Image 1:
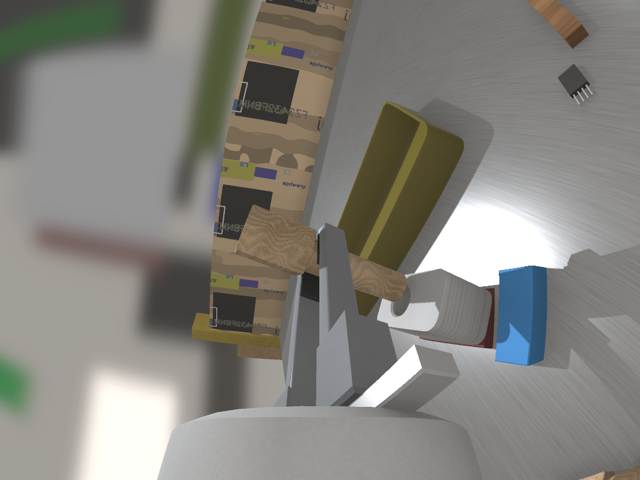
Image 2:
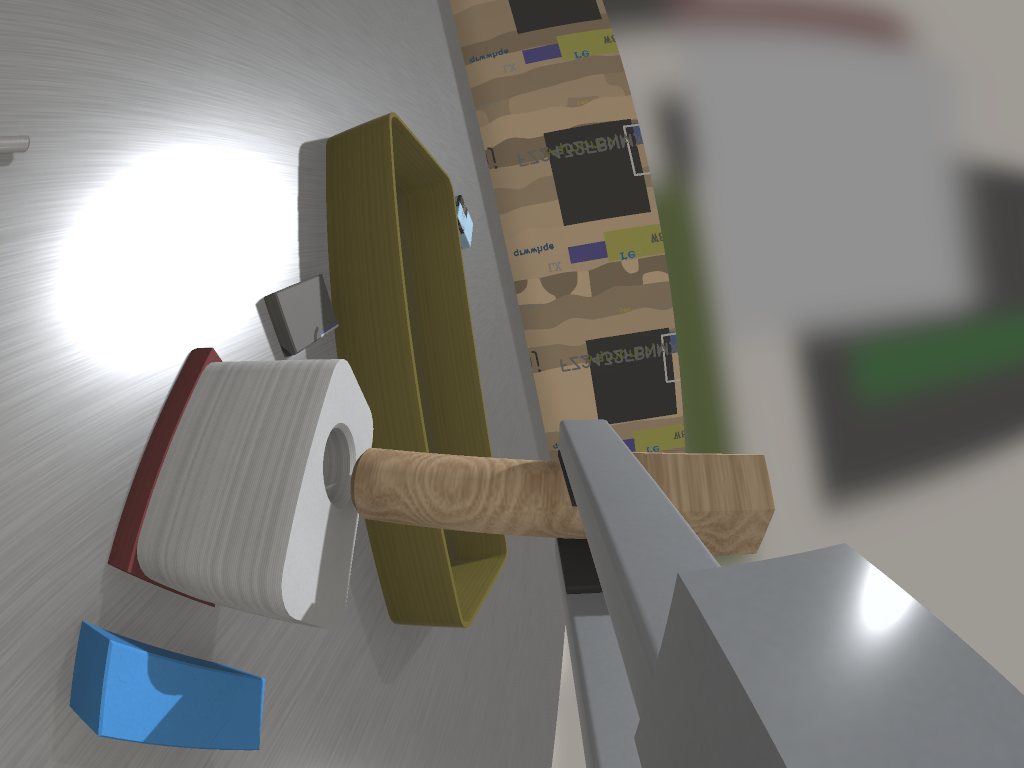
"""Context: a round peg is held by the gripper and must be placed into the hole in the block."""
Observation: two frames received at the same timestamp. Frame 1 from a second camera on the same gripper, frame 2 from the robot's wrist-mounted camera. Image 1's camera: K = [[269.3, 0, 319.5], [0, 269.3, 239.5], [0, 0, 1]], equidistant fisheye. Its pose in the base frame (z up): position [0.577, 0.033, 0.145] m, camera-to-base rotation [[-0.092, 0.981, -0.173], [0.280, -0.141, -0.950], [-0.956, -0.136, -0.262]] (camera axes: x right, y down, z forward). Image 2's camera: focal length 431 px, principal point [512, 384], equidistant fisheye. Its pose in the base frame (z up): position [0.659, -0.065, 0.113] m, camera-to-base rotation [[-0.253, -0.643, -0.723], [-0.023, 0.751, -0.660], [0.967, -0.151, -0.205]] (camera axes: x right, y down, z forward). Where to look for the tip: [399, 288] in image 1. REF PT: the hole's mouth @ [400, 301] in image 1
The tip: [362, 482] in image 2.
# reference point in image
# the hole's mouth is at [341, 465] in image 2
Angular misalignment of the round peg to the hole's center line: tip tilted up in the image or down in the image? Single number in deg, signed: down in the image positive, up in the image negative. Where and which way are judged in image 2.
-3.6
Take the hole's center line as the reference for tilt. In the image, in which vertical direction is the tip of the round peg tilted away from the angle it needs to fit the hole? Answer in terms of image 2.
Up
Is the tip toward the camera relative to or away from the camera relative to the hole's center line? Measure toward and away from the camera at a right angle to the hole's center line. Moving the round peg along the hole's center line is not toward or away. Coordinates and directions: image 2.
away
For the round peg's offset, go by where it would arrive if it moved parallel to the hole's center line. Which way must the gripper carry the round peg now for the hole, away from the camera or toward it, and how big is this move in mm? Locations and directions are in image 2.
Toward the camera, 6 mm.
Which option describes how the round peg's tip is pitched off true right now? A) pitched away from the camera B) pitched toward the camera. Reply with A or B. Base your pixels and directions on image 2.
A
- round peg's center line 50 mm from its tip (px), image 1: [331, 263]
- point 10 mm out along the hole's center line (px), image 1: [387, 296]
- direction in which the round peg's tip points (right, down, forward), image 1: [0.89, 0.36, 0.28]
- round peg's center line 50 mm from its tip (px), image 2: [553, 499]
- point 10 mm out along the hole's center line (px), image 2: [377, 467]
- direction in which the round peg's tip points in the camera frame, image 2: [-1.00, -0.05, 0.09]
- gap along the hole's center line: 4 mm
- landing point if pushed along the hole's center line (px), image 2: [349, 481]
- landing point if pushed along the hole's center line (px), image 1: [403, 290]
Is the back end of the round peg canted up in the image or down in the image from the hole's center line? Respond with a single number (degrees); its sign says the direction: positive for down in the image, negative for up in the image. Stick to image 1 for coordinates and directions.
0.8
